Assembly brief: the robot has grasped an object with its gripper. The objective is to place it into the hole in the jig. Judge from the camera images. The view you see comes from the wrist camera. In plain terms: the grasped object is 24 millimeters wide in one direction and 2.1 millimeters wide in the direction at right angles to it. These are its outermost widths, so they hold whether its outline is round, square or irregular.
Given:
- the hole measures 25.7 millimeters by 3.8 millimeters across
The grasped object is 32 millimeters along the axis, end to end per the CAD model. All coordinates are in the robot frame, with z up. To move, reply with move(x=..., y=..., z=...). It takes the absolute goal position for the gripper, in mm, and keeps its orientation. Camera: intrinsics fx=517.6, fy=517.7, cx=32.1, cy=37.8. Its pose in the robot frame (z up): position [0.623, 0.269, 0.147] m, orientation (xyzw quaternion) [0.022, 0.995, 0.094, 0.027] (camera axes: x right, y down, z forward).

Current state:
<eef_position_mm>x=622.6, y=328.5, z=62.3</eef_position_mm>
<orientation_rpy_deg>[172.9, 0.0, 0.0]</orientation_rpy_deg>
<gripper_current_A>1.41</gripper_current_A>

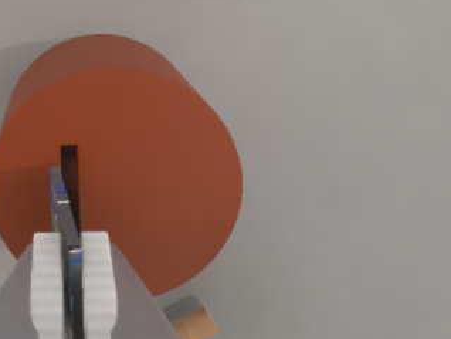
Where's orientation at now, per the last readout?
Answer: [172.9, 0.0, 0.0]
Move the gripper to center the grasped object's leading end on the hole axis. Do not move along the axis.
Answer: move(x=619.3, y=325.4, z=62.3)
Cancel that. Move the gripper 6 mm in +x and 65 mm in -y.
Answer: move(x=628.6, y=263.5, z=62.3)
